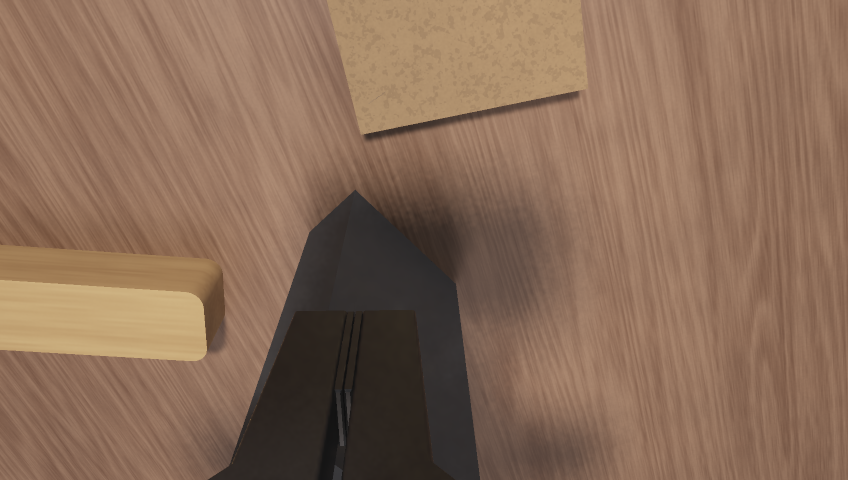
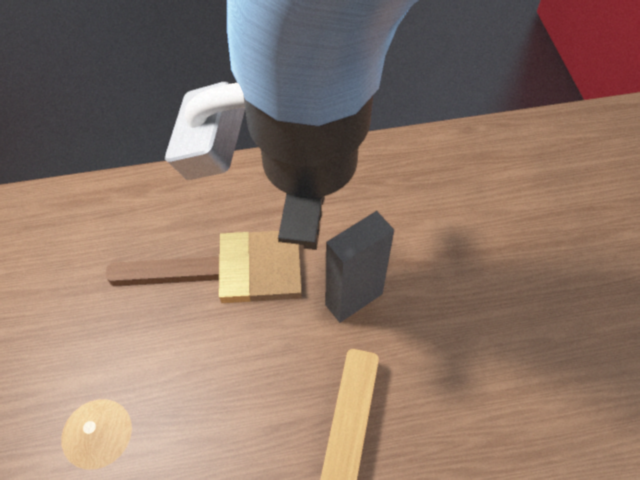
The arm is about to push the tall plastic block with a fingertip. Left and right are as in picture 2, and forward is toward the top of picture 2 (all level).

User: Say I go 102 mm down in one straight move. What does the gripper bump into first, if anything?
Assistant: The tall plastic block
